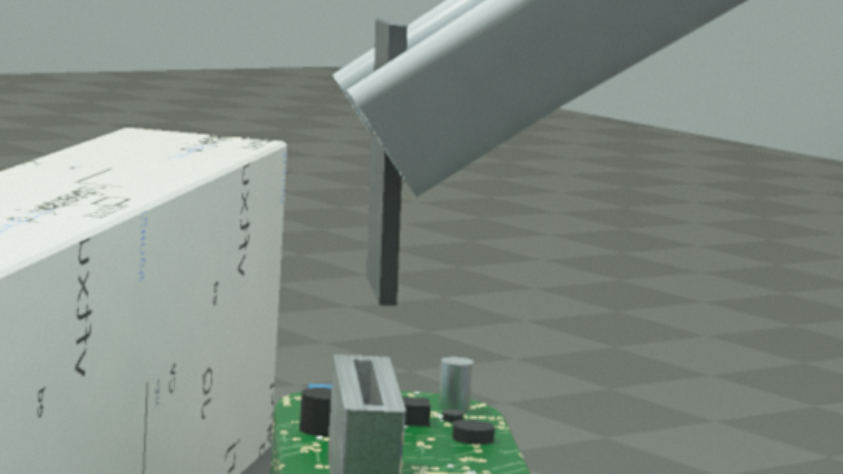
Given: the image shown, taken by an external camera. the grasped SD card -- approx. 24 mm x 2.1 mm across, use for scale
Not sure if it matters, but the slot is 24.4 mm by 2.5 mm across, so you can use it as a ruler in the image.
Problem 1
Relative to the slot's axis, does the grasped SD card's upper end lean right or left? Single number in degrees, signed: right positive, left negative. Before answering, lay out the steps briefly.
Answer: Bottom at (381, 291)
30 mm back along its center line: (390, 37)
If it were straight, that would be at (397, 38)
The difference has a component of 6.7 px left
At about 8.58 px/mm, that's 6.7 / 8.58 = 0.8 mm
Its upper end leans asin(0.8 / 30) = 2° that way, so its bottom points right
=> -2

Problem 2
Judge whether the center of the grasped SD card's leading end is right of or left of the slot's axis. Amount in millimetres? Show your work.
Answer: Bottom at (381, 291), slot at (368, 381)
Gap along the axis ≈ 13.4 mm
Pushed straight in, it lands at (374, 401)
Its miss has a component of 7.3 px right
Scale that way ≈ 8.19 px/mm
Offset = 7.3 / 8.19 = 0.9 mm
=> Right, 0.9 mm

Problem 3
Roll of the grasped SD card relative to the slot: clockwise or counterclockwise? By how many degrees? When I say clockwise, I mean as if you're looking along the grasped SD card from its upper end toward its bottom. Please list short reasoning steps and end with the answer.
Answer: Across its bottom, its midline runs from (372, 291) to (389, 291)
Matched to the slot, that would run from (372, 291) to (389, 291)
So it's rolled about 0°
=> 0°

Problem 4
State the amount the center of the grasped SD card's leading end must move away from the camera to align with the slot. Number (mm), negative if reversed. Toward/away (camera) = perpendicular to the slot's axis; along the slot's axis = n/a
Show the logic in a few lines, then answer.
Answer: Bottom at (381, 291), slot at (368, 381)
Gap along the axis ≈ 13.4 mm
Pushed straight in, it lands at (374, 401)
Its miss has a component of 18.9 px toward the camera
Scale that way ≈ 1.9 px/mm
Offset = 18.9 / 1.9 = 9.9 mm
=> 9.9

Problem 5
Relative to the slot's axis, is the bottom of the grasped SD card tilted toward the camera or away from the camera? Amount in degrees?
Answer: Toward, 3°
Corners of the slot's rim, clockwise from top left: (353, 359), (372, 360), (384, 406), (363, 405)
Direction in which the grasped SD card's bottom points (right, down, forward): [-0.03, 0.99, 0.16]
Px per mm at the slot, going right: 8.1
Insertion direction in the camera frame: [-0.05, 0.97, 0.22]
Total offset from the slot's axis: 10.0 mm
